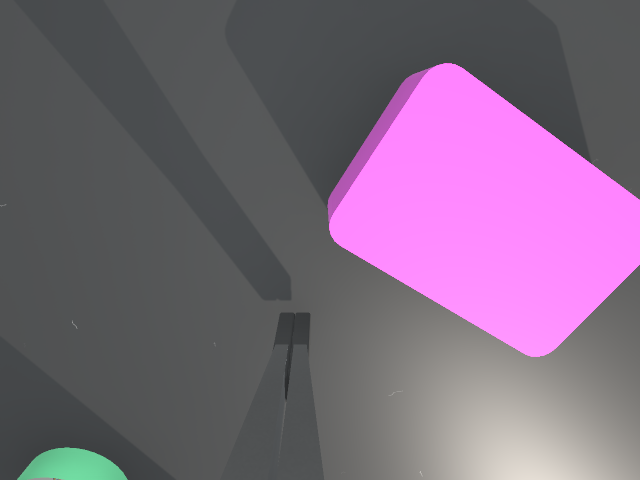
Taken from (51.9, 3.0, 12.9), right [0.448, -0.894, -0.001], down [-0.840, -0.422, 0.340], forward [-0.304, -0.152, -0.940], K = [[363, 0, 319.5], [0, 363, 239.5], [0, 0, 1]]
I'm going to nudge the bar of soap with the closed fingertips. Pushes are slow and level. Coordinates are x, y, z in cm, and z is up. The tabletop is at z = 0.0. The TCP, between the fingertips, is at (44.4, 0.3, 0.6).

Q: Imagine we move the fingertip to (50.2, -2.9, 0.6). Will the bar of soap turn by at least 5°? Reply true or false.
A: false
